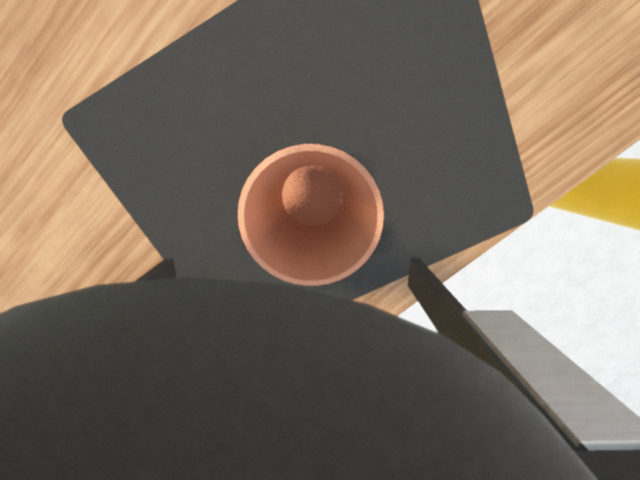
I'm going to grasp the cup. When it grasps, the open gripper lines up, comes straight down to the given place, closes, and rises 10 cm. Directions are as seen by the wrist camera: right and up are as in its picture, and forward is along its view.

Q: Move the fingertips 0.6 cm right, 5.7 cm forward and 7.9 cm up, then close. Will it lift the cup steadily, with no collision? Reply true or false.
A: false

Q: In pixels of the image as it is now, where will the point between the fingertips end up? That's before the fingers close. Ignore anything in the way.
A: (310, 136)
